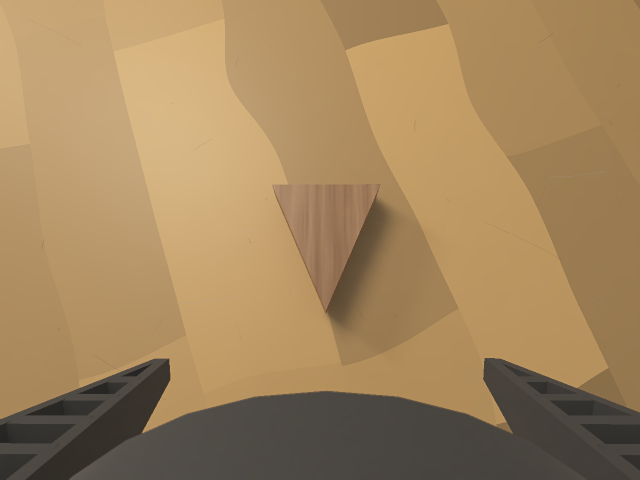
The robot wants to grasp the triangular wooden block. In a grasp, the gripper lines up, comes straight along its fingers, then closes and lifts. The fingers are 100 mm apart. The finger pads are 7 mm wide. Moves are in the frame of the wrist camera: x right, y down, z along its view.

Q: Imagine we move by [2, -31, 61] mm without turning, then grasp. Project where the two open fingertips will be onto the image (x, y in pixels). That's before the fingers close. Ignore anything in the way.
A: [218, 263] and [438, 262]

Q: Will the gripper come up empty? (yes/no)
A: no
